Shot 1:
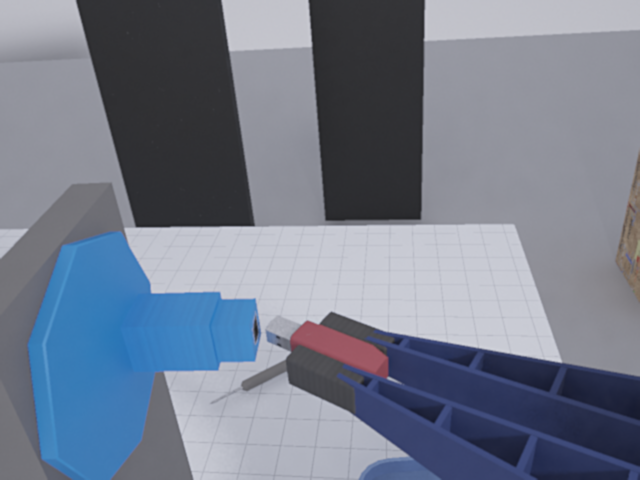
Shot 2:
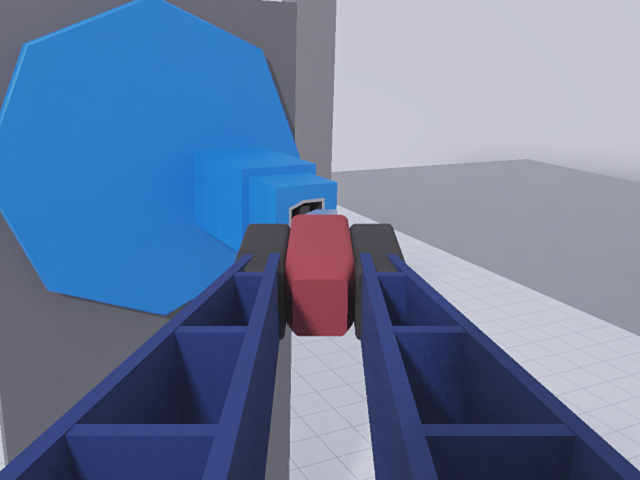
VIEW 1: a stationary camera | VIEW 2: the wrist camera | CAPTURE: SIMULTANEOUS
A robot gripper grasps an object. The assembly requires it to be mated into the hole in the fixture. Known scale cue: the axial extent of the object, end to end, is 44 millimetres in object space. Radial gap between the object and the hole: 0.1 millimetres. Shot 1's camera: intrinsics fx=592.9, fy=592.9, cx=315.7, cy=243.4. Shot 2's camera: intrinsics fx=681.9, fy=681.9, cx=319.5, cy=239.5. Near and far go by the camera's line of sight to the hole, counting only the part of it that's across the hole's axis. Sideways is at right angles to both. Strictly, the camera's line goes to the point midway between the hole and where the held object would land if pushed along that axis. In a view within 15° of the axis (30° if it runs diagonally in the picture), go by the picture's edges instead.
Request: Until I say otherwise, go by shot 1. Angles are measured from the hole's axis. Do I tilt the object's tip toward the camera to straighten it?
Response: Yes.
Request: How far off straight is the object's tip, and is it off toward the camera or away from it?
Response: 23°, away from the camera
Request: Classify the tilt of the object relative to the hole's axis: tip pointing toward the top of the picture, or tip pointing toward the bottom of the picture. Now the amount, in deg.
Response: Up, 20 degrees
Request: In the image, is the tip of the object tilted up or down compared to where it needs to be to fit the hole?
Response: up
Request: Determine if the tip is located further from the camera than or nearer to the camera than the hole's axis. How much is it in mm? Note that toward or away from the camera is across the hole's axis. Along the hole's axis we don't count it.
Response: Further, 0.1 mm
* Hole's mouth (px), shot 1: (255, 329)
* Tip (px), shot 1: (271, 329)
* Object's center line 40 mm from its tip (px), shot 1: (371, 370)
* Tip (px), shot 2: (319, 227)
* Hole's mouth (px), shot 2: (306, 221)
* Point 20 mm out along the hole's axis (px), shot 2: (356, 243)
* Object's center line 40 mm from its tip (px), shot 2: (319, 299)
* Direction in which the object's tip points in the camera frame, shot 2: [0.00, -0.30, 0.95]
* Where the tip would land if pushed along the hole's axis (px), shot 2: (306, 221)
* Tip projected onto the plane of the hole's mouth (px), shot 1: (255, 329)
